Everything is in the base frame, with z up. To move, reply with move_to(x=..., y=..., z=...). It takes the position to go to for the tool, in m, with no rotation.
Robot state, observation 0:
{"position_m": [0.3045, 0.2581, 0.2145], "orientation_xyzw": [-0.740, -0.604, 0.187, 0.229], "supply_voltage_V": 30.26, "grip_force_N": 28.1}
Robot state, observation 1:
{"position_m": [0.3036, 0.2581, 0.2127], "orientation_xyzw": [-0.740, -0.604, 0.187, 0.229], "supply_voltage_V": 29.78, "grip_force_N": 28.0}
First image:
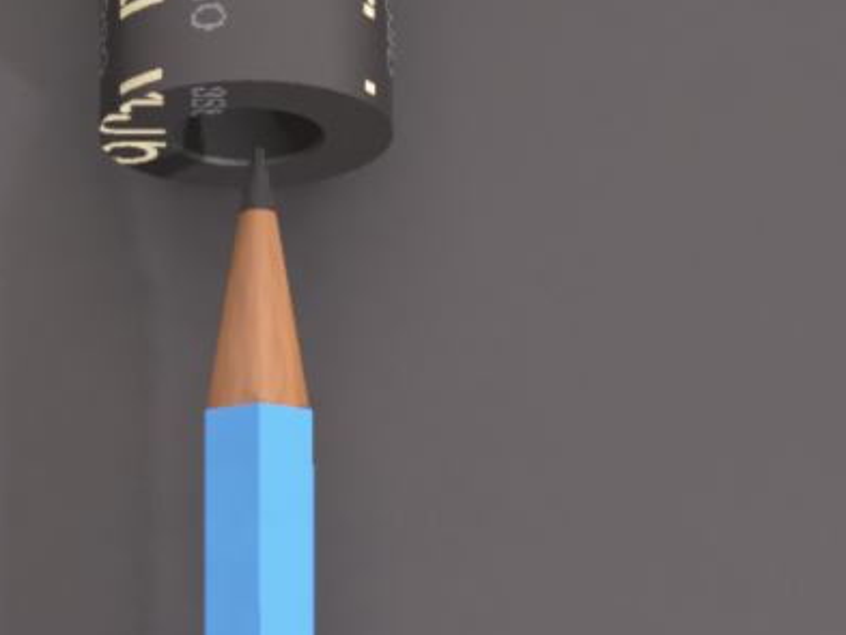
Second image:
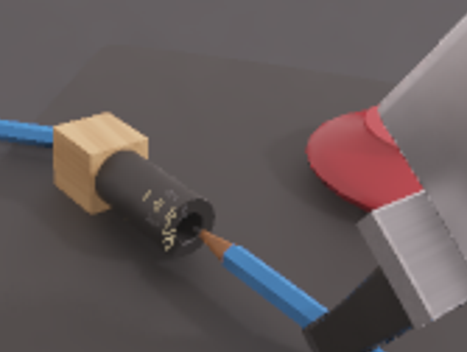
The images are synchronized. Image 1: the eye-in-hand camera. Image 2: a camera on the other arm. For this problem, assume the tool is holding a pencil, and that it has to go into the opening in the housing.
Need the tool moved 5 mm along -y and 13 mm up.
move_to(x=0.3036, y=0.2531, z=0.2257)
